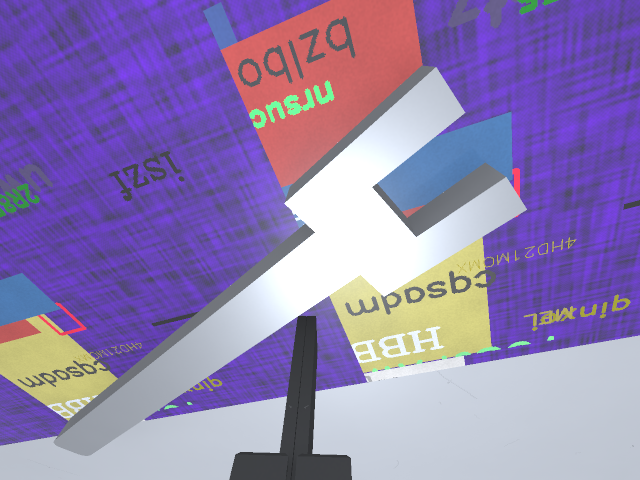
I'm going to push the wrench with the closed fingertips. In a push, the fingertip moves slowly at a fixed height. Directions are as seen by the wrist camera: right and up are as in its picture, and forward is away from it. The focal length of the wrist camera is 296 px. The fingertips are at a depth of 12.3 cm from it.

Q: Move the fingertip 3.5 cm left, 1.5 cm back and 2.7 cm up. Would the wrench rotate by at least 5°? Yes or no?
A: Yes
